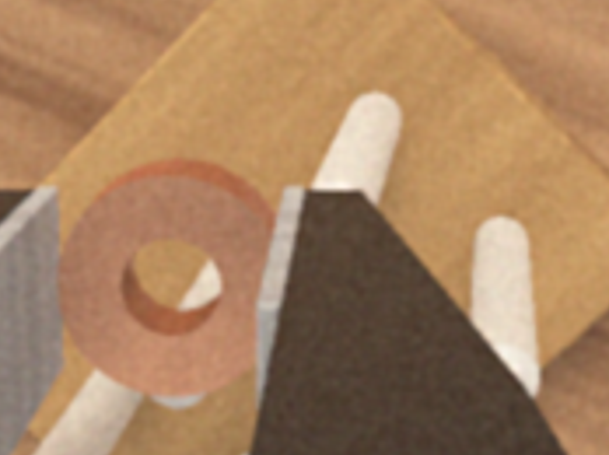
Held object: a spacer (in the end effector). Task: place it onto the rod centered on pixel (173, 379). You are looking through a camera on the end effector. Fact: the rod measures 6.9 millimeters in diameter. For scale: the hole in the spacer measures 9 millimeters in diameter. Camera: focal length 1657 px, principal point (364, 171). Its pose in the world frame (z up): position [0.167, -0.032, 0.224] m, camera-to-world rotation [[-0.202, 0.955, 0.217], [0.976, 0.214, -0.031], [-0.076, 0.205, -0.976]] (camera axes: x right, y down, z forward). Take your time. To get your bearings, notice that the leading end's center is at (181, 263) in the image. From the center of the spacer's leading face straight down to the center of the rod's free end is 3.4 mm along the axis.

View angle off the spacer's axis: 15 degrees
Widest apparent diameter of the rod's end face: 39 px
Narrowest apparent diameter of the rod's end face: 37 px

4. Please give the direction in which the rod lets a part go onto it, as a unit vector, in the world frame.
[0.00, 0.00, -1.00]

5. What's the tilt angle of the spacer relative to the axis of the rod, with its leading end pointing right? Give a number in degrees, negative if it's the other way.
-4

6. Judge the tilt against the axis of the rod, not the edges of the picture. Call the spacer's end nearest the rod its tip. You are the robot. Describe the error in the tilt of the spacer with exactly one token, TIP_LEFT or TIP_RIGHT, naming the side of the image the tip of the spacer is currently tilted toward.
TIP_LEFT
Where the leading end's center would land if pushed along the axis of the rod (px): (188, 254)

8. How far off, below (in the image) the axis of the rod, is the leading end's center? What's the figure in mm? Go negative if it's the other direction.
-12.8
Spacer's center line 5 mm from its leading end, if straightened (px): (171, 277)

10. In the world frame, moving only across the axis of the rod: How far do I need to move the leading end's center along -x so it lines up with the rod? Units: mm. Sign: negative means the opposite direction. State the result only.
-12.9

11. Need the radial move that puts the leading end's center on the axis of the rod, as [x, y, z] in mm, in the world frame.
[12.9, 0.9, 0.0]
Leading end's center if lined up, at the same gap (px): (167, 390)

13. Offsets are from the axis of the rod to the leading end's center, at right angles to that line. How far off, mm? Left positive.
-1.7 mm

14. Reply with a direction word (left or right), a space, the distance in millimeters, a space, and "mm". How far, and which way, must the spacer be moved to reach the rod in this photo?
left 1.7 mm

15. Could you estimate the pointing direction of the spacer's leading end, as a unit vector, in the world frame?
[0.04, -0.07, -1.00]
